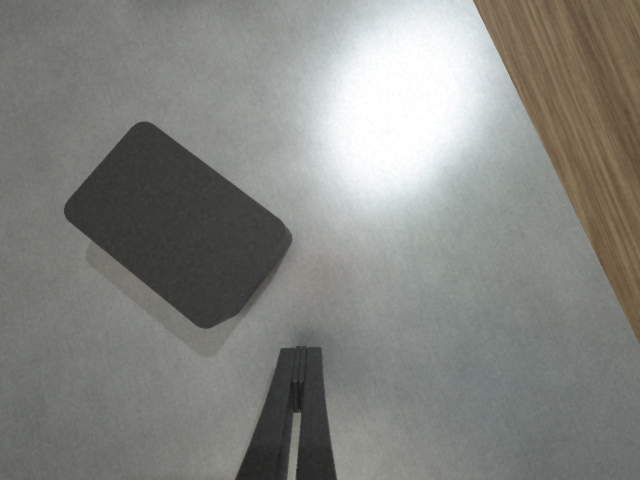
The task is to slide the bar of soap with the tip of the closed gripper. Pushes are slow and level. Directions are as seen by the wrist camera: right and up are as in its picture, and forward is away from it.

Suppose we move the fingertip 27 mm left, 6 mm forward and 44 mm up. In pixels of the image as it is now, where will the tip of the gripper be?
(241, 254)

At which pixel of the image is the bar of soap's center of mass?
(188, 225)

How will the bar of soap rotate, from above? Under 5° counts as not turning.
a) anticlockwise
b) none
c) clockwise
a
